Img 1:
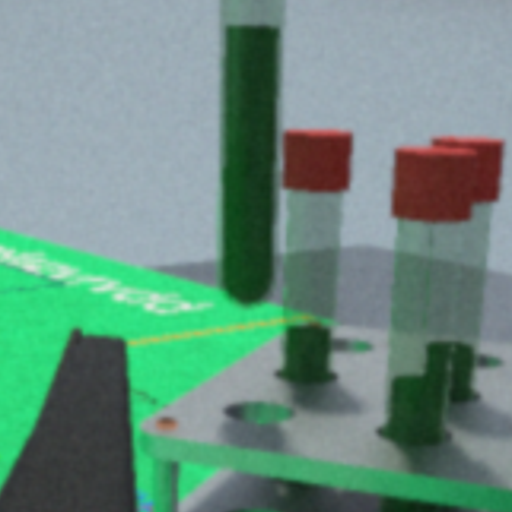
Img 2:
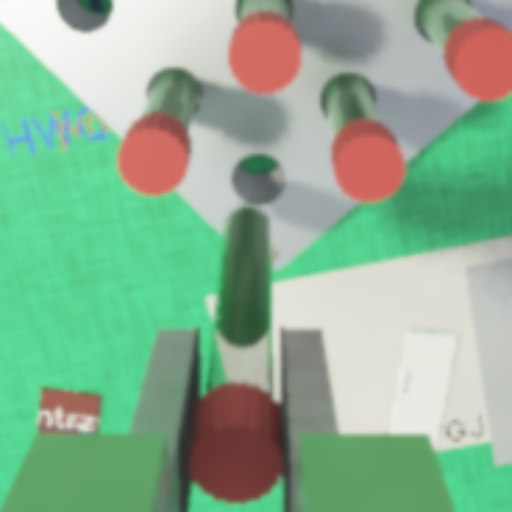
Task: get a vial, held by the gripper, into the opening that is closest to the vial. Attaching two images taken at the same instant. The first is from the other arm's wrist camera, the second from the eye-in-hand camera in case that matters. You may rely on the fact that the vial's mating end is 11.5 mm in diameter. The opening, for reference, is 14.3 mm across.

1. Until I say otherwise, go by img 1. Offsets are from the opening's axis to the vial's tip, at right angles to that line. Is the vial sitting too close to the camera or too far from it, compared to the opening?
Too far
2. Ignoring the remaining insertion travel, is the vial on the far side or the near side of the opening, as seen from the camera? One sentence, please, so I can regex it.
It is on the far side.
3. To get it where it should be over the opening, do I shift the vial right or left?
right
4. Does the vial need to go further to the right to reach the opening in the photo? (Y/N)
Y
